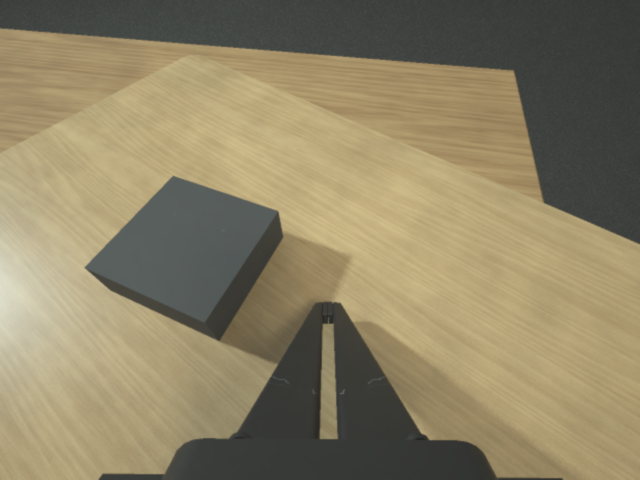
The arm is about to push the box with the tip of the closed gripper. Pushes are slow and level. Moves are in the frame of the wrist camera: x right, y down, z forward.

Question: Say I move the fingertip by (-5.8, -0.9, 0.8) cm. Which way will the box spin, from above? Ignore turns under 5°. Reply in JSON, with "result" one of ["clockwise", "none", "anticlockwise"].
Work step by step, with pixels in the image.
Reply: The push goes from (327, 306) to (219, 285).
In the image, it goes mostly left.
The center of mass is at (194, 250). Projected to the push's height, it's at (196, 254).
The push's line passes below the center of mass.
Pushing left, below the center of mass, turns it clockwise.
Answer: {"result": "clockwise"}

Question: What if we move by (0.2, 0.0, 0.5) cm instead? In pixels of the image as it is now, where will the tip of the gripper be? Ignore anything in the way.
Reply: (332, 305)
